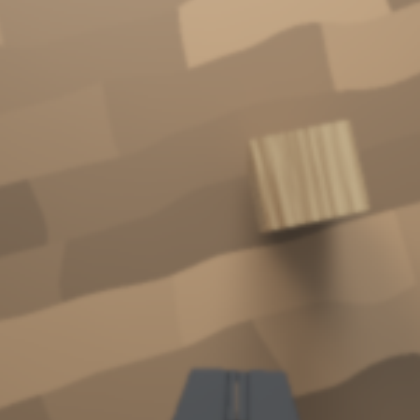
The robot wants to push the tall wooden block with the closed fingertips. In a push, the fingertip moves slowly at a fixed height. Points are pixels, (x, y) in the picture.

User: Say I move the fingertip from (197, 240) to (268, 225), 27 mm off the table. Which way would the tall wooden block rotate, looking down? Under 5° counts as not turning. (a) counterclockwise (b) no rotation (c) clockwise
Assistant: a
